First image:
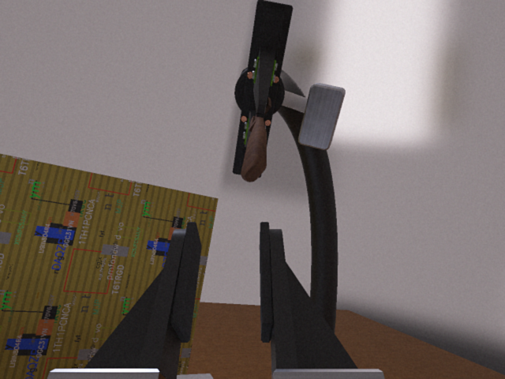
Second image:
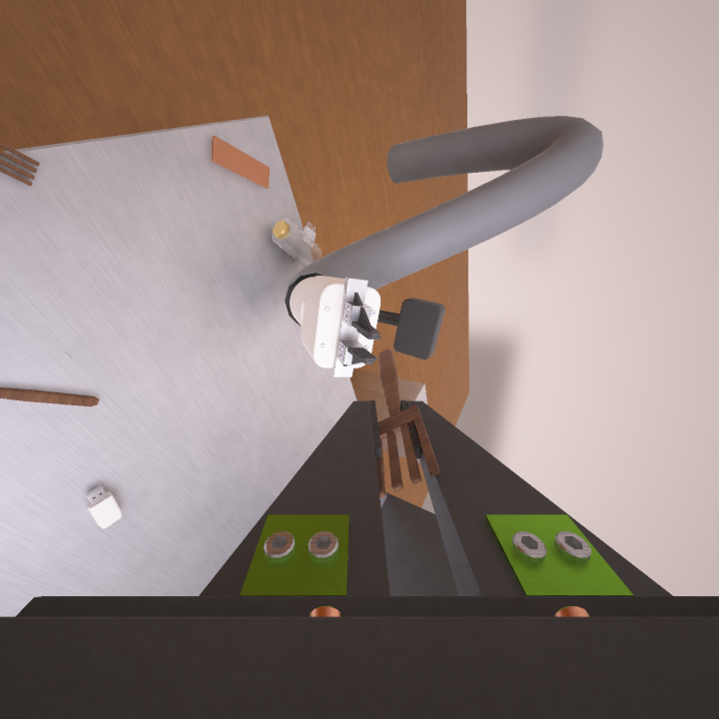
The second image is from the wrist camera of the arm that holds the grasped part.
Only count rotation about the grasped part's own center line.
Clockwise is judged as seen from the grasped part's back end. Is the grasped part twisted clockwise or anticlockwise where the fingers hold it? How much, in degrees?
anticlockwise, 29°
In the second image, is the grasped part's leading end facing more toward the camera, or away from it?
away
